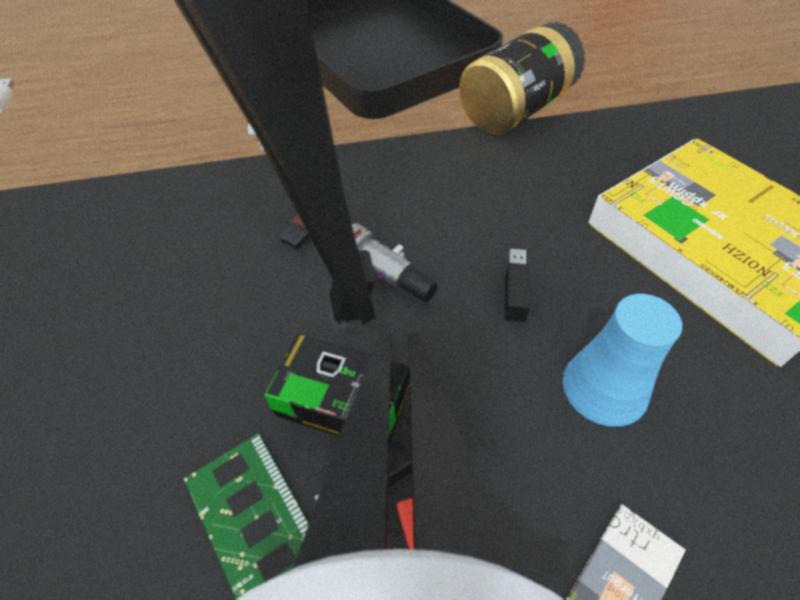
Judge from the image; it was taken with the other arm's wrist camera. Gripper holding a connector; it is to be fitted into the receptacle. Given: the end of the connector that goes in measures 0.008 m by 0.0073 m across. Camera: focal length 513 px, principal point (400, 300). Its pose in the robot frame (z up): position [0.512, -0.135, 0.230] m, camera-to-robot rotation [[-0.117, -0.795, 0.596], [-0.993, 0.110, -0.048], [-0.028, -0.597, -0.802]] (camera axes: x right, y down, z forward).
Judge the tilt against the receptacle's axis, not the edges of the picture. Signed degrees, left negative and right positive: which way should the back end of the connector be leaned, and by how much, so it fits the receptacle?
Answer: -14°
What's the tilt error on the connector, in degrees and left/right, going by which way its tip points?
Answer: 14° left
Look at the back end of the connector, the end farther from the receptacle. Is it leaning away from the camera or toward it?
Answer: Toward it
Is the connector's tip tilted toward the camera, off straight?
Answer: No.
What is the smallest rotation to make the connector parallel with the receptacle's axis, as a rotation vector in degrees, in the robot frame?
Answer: [-15, 7, 0]
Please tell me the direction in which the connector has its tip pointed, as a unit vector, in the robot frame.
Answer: [0.13, 0.26, -0.96]
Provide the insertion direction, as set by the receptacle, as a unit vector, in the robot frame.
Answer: [0.00, 0.00, -1.00]
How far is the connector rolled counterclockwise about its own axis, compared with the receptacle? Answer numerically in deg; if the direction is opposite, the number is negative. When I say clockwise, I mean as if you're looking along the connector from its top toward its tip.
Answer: 33
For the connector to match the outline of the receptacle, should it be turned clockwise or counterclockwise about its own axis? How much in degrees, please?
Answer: clockwise, 33°
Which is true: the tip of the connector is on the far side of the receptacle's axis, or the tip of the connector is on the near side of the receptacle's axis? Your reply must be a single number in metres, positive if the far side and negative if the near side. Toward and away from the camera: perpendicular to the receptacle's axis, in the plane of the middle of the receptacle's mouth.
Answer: 0.0053
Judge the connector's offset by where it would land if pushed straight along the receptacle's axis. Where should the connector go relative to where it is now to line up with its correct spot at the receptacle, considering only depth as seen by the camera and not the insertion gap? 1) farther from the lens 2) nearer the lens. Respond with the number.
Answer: 2
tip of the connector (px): (340, 321)
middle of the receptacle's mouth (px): (329, 364)
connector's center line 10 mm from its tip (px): (344, 308)
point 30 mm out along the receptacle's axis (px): (318, 325)
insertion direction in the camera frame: [0.03, 0.60, 0.80]
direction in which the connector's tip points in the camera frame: [-0.25, 0.50, 0.83]
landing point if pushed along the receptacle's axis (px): (346, 349)
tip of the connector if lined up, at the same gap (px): (322, 336)
